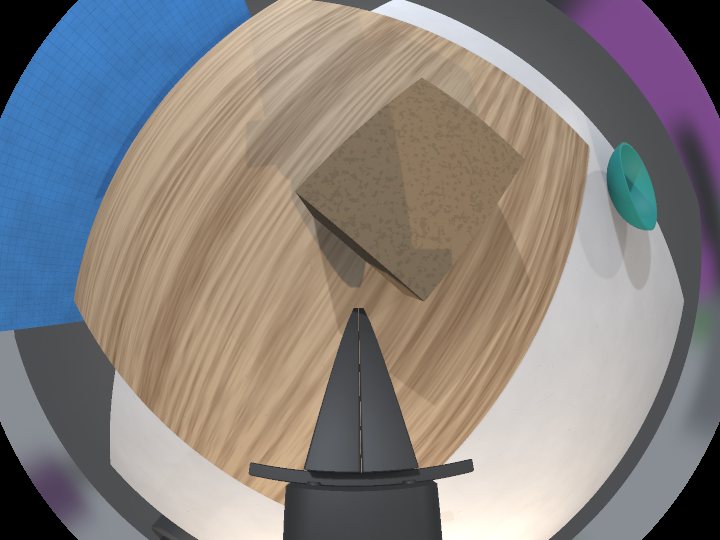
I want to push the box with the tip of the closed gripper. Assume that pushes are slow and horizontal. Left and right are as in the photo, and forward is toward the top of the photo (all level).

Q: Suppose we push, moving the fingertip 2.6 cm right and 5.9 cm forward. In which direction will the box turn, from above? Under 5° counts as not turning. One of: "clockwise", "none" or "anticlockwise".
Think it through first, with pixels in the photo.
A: The push goes from (358, 312) to (402, 212).
In the photo, it goes mostly up.
The center of mass is at (416, 183). Projected to the push's height, it's at (412, 190).
The push's line passes through the center of mass.
Pushing up, through the center of mass, slides it with almost no turn.
Answer: none

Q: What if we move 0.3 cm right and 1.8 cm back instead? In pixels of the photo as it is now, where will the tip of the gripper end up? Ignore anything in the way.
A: (363, 342)
